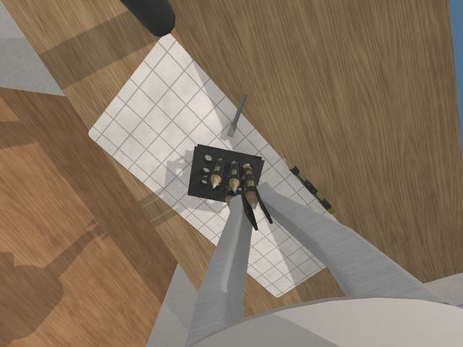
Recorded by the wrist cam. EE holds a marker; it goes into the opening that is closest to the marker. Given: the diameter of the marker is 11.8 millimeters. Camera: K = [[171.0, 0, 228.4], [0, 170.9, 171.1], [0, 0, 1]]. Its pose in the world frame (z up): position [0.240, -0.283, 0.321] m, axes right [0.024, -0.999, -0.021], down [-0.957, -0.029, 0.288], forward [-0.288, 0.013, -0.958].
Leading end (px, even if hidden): (247, 169)
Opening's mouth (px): (247, 168)
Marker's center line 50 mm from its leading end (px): (249, 177)
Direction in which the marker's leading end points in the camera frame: [0.08, -0.20, 0.98]
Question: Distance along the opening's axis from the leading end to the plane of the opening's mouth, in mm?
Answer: Can't tell exactly from this far: probably 0 to 18 mm. A closer look would settle it.
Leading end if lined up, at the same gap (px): (247, 168)
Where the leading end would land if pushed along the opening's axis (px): (247, 169)
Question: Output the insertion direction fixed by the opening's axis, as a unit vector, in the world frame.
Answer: [0.00, 0.00, -1.00]
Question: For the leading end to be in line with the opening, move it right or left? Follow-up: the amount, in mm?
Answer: Left, 0.2 mm
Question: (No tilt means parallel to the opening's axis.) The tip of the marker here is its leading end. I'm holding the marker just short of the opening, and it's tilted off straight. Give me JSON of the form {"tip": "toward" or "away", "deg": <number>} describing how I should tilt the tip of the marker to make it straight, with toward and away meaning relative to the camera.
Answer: {"tip": "toward", "deg": 6}
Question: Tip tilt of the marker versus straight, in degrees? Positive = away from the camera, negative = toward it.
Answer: +6°
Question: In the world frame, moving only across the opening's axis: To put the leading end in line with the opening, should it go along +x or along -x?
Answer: +x
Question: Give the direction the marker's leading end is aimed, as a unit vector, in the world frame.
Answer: [-0.09, -0.06, -0.99]
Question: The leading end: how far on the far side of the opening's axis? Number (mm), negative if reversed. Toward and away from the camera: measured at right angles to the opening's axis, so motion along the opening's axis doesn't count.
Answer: 2.6
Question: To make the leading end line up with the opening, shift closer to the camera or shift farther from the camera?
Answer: Closer
